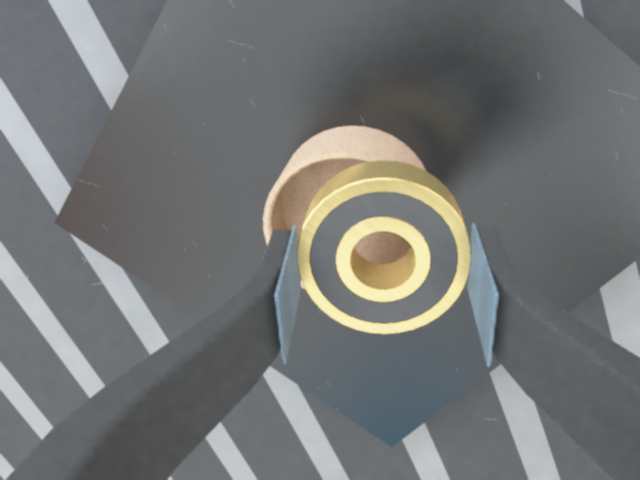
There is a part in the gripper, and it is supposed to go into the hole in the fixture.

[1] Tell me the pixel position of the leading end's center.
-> (382, 237)
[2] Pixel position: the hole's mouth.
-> (345, 232)
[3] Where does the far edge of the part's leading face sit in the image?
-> (366, 304)
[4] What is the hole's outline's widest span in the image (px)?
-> 154
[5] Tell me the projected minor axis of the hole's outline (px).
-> 134
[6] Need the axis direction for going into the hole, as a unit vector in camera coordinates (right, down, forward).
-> [0.18, -0.48, 0.86]
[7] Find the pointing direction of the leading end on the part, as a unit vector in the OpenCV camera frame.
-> [0.10, -0.41, 0.91]
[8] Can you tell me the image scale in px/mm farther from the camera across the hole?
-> 3.1
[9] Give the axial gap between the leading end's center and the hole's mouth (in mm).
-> 5
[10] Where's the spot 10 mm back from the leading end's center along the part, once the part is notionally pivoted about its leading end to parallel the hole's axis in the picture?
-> (379, 256)
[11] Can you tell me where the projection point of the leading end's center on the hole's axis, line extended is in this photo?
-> (342, 240)
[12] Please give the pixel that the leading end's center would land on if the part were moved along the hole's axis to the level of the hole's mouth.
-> (384, 228)
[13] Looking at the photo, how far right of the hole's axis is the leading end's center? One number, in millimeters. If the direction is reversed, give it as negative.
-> 10
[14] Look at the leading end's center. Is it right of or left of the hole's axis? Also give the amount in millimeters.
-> 10 mm right
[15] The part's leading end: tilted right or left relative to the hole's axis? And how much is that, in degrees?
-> 4° left
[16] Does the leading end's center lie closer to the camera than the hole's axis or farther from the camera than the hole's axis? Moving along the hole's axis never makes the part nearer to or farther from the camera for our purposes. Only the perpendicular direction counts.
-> closer
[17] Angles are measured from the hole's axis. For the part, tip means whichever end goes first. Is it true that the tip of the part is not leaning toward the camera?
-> Yes
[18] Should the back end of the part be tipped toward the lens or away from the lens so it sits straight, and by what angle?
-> Away from the lens, 5°
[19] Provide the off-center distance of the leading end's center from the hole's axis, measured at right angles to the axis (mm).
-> 11
